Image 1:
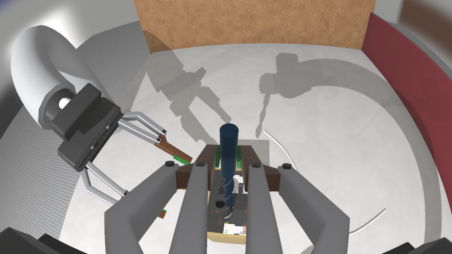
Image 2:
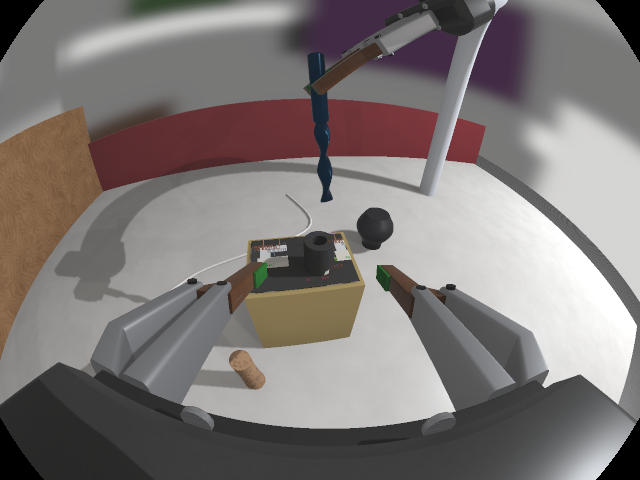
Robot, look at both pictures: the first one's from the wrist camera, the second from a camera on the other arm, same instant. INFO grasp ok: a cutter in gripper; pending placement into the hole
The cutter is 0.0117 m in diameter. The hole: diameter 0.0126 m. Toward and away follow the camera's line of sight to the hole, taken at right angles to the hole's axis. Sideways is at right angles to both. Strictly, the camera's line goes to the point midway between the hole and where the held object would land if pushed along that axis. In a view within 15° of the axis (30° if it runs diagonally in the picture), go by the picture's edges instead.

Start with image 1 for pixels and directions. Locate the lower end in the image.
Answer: (227,202)

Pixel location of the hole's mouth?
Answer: (220,203)

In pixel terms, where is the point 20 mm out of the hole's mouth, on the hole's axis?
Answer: (218,198)

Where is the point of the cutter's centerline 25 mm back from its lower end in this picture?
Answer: (227,192)

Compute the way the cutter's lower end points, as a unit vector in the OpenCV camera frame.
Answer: [-0.01, 0.72, 0.70]

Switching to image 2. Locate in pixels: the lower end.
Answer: (326,200)

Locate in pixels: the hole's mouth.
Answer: (319,240)

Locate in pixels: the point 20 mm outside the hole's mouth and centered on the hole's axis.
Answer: (319,220)

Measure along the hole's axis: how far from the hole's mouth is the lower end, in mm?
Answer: 31 mm

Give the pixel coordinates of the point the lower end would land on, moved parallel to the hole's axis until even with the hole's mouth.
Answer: (324,230)

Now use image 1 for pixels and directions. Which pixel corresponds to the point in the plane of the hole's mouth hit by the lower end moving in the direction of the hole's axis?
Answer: (229,209)

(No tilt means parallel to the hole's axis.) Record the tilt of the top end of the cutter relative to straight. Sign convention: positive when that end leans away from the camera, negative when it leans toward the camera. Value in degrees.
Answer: 2°

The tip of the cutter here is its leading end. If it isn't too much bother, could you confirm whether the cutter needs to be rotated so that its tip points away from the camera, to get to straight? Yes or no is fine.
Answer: Yes

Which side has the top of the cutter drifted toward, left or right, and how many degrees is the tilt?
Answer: Right, 7°

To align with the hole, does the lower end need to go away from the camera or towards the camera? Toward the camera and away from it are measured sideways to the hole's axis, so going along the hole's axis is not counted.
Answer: Away
